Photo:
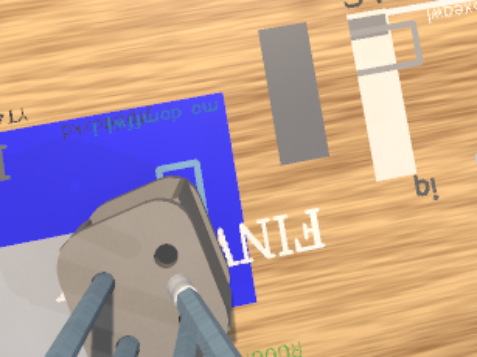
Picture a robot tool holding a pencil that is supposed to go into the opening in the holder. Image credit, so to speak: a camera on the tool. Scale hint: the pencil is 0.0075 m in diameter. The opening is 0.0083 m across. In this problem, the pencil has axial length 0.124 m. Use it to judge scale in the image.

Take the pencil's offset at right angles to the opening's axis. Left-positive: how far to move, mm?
6.6 mm

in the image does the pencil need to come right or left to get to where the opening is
left

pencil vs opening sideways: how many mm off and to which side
6.6 mm, right

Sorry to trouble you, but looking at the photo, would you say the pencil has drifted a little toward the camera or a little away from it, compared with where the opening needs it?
away

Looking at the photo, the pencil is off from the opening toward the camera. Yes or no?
No

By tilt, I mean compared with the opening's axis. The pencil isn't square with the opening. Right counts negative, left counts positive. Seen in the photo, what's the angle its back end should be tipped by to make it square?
18°
